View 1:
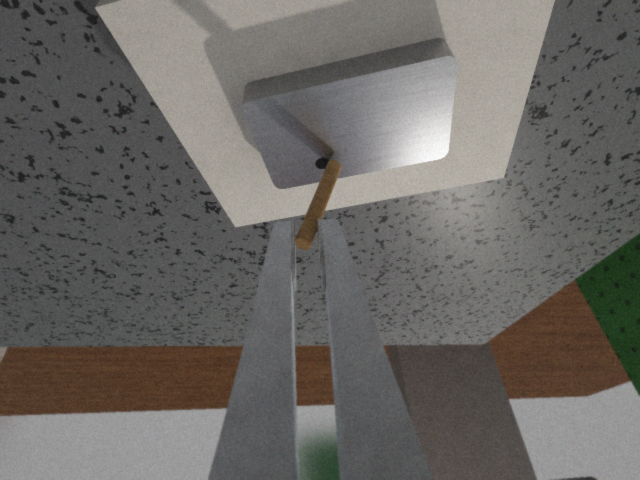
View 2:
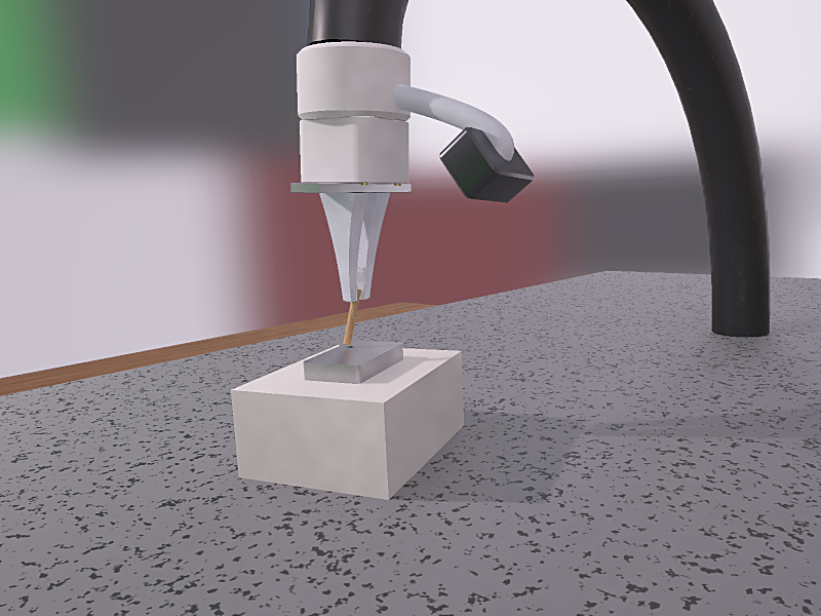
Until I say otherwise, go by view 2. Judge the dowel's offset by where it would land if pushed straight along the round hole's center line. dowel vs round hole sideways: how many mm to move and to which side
2 mm, right
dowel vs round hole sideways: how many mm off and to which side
2 mm, left
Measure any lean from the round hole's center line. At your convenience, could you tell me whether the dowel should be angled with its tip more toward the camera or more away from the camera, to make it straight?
Away
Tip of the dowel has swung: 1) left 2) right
1
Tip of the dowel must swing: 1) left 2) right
2
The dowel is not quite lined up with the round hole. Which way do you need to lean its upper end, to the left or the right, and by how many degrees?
To the left, 14°
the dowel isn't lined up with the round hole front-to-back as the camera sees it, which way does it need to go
back, away from the camera
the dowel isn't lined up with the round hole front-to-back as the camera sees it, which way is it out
forward, toward the camera
